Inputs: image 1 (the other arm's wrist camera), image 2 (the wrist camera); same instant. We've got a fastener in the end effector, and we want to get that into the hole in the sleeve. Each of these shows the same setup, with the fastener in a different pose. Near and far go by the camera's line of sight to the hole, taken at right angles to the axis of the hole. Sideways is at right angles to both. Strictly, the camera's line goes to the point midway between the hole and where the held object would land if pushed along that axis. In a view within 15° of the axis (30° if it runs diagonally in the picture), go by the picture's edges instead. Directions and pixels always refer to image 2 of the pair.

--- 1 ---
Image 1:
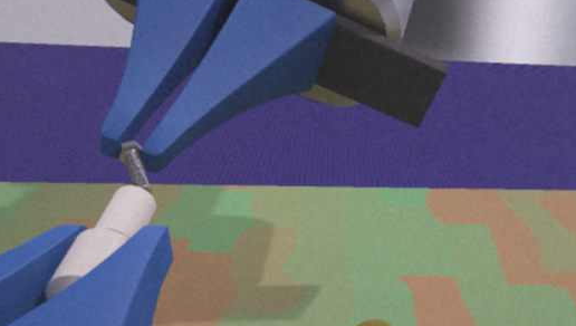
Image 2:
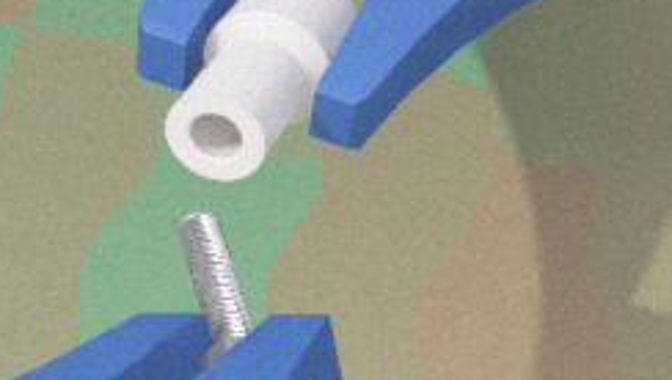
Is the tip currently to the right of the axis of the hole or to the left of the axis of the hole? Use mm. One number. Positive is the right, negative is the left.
2.8
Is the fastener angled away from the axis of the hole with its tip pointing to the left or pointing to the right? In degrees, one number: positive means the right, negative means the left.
-25
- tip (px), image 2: (199, 227)
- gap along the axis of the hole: 7.8 mm

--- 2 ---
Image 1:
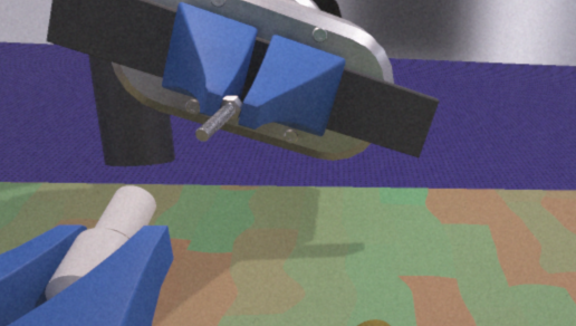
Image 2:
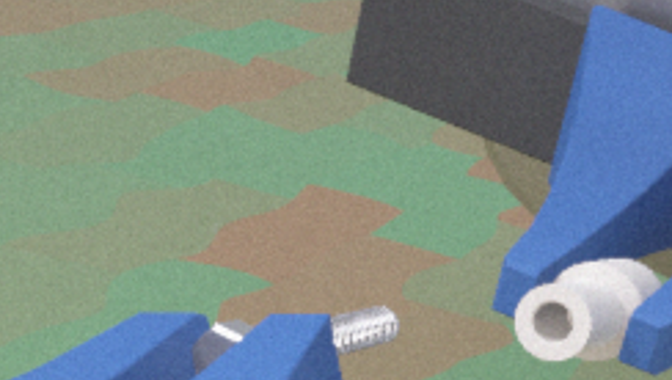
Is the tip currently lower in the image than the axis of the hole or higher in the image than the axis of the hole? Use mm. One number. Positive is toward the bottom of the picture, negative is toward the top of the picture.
-3.1
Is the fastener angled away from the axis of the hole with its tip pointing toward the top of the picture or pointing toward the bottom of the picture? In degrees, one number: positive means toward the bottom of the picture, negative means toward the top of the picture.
-1
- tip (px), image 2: (383, 324)
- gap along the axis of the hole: 24.8 mm

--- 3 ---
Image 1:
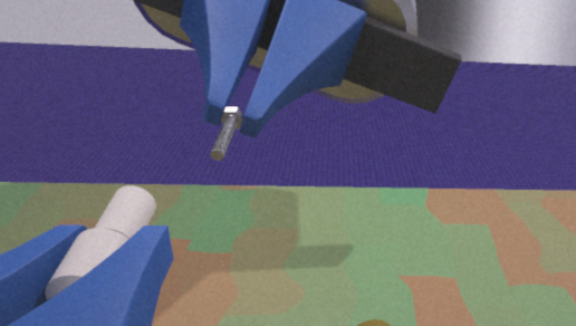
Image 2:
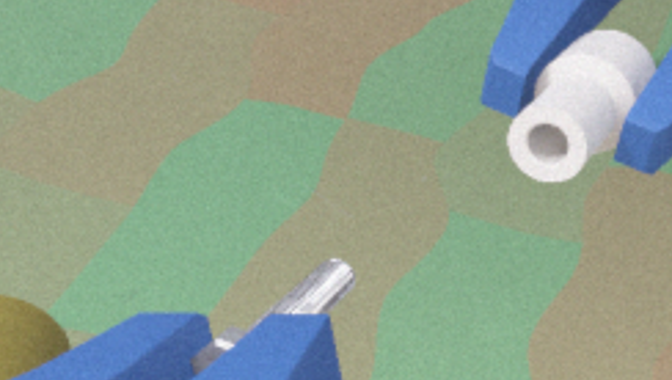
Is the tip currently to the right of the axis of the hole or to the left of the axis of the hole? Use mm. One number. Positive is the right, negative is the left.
-9.7
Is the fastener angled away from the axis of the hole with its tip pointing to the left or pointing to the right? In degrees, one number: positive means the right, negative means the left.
0
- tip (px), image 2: (337, 275)
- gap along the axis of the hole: 26.4 mm

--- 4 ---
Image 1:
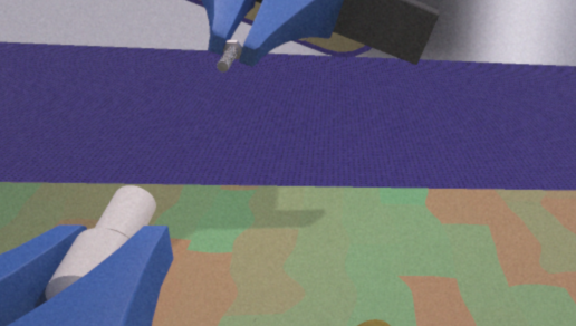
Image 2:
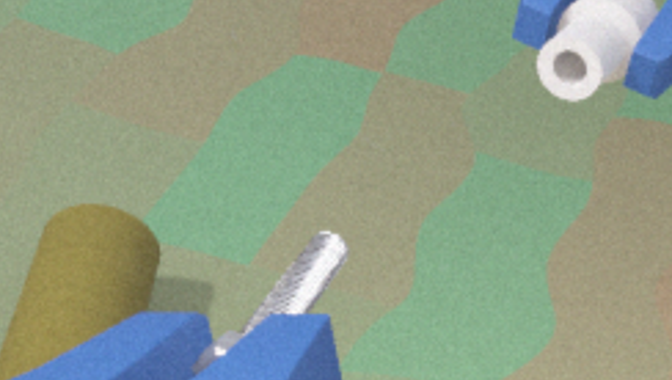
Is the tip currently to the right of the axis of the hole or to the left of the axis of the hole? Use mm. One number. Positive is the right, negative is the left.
-3.0
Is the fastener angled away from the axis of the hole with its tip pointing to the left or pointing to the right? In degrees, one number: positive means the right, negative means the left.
0
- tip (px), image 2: (330, 248)
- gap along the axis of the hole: 60.4 mm
